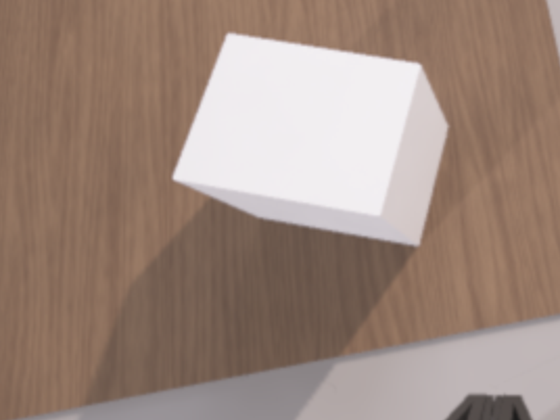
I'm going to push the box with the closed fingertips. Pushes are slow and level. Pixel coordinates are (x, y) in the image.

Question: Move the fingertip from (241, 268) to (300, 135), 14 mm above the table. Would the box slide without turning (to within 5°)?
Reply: No
